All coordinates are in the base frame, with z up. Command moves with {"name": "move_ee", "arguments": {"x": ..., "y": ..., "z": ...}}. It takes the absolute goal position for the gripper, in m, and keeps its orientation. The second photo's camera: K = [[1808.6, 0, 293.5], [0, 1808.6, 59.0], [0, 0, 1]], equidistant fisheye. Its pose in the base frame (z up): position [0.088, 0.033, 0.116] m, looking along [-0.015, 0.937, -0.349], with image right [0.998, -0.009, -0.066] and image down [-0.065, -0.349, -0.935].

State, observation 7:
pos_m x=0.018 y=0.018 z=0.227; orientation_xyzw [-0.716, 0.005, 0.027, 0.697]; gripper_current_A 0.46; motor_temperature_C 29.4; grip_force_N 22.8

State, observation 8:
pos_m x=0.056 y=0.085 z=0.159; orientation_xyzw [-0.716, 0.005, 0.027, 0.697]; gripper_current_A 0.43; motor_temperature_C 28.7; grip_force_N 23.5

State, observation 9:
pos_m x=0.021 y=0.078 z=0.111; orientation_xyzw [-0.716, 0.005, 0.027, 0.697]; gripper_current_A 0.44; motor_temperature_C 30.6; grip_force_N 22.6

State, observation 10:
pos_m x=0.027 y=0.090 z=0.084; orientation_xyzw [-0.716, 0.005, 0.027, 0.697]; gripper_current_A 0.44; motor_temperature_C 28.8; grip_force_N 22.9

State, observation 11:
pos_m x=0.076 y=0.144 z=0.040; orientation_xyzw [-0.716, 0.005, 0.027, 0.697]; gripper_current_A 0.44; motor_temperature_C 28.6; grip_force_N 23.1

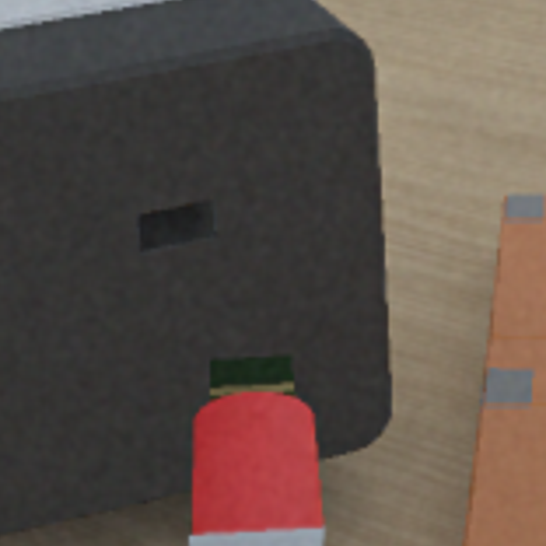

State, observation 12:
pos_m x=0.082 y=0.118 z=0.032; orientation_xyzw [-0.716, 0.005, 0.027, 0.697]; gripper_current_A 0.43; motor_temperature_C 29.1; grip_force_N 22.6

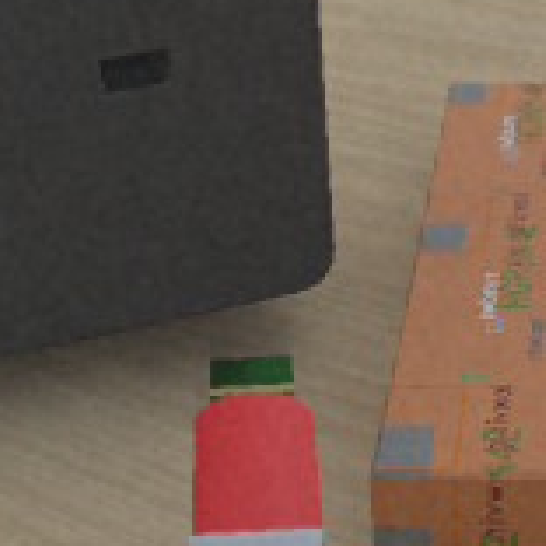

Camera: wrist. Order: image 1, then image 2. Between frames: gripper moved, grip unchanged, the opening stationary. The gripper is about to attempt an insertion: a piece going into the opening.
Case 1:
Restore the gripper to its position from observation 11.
{"name": "move_ee", "arguments": {"x": 0.076, "y": 0.144, "z": 0.040}}
